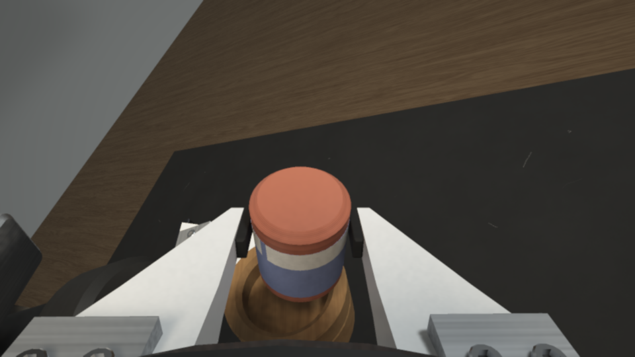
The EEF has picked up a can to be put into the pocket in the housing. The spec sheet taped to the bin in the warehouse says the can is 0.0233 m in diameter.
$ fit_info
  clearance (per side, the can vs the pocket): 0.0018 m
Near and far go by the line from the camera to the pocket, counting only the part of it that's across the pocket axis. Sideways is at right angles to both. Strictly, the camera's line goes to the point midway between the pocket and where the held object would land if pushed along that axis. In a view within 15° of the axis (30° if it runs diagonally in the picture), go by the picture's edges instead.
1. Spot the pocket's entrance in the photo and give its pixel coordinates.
(284, 285)
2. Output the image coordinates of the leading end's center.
(301, 266)
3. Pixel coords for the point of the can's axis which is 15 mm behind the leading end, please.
(300, 235)
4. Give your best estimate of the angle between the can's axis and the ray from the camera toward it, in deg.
31°
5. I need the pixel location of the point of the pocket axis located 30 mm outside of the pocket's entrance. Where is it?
(255, 227)
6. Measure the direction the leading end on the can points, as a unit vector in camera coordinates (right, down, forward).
[-0.02, 0.70, 0.72]
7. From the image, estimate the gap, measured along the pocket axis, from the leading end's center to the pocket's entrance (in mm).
8 mm
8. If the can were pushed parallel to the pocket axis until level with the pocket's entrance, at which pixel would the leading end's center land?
(306, 280)
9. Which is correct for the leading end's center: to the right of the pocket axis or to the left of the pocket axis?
right
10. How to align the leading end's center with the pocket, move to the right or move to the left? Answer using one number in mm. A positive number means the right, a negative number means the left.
-7
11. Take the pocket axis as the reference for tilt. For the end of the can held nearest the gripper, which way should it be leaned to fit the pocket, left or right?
left
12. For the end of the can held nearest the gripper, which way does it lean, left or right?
right
